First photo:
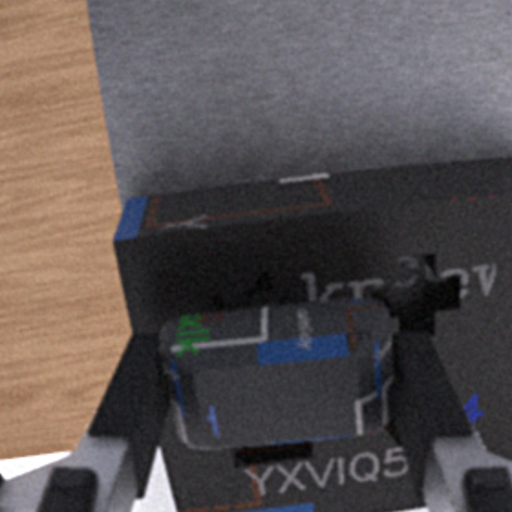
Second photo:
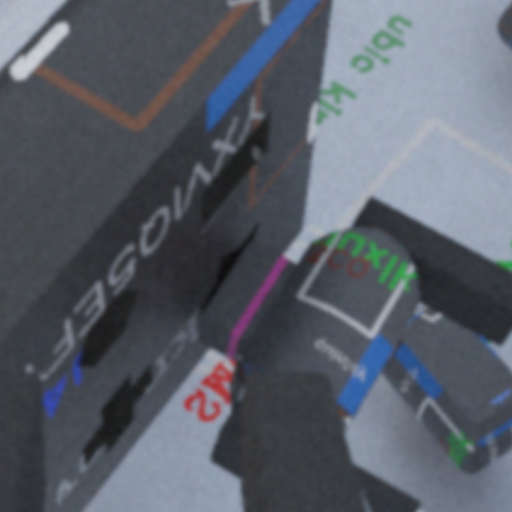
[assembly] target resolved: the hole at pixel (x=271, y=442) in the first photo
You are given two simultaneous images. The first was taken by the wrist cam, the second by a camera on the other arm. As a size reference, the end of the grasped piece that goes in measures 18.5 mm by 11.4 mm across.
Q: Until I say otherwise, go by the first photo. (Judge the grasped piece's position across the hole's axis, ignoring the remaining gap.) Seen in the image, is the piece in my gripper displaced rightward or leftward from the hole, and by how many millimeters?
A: Rightward, 5.8 mm
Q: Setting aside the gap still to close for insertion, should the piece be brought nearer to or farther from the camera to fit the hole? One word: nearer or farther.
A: farther
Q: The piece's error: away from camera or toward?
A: Toward the camera.
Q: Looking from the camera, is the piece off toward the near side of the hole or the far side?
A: Near side
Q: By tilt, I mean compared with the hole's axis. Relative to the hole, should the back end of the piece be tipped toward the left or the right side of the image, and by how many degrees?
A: Toward the right side, 5 degrees
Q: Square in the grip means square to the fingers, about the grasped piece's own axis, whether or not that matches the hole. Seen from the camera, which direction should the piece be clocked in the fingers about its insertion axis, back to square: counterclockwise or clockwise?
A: clockwise
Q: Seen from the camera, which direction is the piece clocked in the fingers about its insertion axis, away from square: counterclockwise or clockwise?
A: counterclockwise
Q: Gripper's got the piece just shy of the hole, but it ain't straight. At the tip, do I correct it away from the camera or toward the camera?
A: Toward
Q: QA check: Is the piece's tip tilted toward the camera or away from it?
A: The tip is tilted 6° away from the camera.
